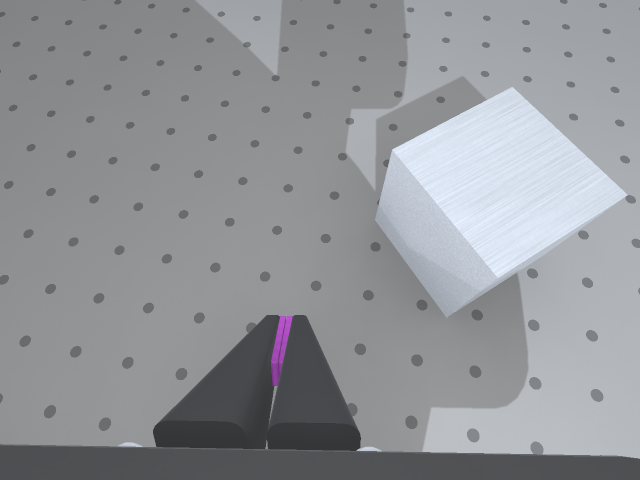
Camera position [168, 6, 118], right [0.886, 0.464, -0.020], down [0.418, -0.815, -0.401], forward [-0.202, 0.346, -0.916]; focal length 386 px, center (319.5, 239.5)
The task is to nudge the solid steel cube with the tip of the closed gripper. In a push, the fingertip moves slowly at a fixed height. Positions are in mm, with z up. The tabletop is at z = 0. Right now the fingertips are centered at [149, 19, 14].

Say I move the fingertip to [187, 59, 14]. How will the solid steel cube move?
It slides, and turns counterclockwise by about 25° (seen from above).

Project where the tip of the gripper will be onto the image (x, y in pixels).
[471, 262]

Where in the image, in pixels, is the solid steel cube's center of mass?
[477, 209]

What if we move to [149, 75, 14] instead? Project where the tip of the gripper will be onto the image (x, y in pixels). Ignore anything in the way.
[373, 169]

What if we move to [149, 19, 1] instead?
[291, 334]
